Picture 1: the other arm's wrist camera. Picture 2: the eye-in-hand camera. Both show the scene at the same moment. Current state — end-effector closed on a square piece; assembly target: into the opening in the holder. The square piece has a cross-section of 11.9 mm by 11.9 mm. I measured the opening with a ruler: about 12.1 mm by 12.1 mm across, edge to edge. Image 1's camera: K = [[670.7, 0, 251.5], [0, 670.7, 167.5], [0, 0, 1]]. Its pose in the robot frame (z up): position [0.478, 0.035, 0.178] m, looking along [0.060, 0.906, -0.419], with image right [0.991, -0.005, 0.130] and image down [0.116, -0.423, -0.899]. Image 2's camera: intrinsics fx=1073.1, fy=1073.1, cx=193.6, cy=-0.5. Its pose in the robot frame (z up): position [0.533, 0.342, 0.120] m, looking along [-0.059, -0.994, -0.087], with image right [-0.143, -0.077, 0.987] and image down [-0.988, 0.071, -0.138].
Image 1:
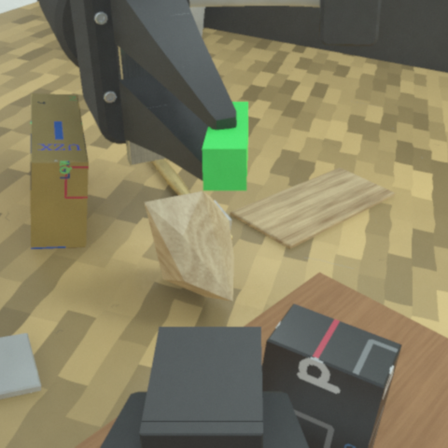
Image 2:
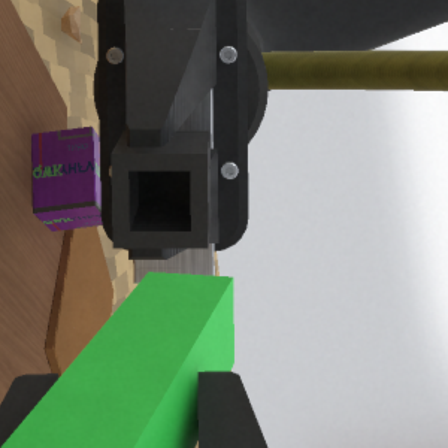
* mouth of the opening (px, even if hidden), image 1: (211, 365)
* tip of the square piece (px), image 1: (224, 169)
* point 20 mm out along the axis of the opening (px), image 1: (216, 299)
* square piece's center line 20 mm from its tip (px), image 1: (227, 150)
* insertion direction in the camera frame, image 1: [0.00, 0.46, -0.89]
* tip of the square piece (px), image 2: (191, 317)
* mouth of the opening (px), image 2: (159, 201)
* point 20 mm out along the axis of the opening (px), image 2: (152, 229)
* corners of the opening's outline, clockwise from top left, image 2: (128, 171), (190, 170), (190, 231), (129, 231)
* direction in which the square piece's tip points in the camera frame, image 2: [0.22, -0.06, 0.97]
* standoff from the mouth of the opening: 0.0642 m
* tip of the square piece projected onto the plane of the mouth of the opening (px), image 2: (203, 199)
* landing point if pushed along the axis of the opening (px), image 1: (212, 330)
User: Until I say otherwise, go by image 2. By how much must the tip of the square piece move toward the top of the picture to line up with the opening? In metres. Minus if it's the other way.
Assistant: -0.0005
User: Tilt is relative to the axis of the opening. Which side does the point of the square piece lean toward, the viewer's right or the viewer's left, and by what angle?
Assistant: The viewer's right, 11°
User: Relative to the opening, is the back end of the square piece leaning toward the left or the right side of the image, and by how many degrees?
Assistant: Toward the left side, 11 degrees
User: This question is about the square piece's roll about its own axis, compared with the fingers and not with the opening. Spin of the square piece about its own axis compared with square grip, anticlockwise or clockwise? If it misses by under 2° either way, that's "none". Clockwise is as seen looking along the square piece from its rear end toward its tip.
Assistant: none
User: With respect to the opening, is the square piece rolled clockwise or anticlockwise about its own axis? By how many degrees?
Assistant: 0°
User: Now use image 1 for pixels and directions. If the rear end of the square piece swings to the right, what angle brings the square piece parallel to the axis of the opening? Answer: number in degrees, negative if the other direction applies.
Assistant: -1
